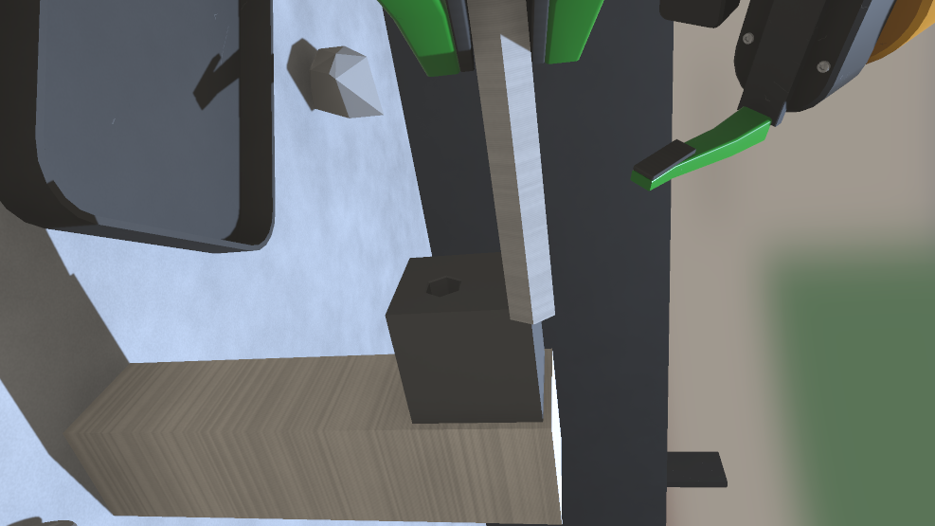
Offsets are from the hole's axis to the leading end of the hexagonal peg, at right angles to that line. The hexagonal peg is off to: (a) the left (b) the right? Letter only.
b
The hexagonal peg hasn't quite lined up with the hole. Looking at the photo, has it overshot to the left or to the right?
It has overshot to the right.
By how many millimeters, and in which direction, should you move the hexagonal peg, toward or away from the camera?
43.2 mm away from the camera
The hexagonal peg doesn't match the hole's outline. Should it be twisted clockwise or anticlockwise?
clockwise
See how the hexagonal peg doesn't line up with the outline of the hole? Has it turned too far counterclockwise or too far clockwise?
counterclockwise
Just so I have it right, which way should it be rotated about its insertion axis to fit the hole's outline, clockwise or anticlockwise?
Clockwise
